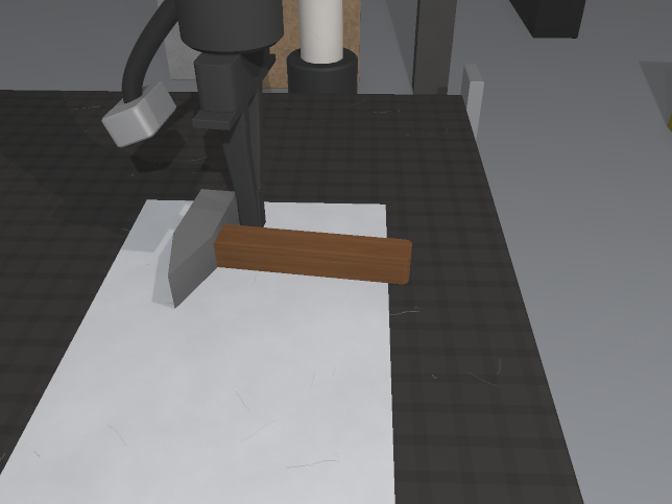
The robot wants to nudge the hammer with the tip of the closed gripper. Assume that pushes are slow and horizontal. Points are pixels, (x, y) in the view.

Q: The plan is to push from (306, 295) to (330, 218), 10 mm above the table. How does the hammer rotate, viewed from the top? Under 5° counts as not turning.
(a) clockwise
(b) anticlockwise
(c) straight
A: b
